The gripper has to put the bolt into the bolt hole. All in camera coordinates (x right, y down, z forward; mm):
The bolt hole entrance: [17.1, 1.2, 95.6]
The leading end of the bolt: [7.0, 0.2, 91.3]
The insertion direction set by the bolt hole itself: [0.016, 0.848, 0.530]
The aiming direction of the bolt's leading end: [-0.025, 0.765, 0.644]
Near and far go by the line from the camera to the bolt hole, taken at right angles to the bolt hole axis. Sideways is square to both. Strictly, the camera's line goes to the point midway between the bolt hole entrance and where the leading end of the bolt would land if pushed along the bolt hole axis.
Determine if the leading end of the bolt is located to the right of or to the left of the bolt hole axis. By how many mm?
left, 9.5 mm
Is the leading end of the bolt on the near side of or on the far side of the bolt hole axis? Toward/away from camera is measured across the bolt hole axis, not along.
near side
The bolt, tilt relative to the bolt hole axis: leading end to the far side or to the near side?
far side
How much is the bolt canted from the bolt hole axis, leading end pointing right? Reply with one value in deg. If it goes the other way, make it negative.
-3
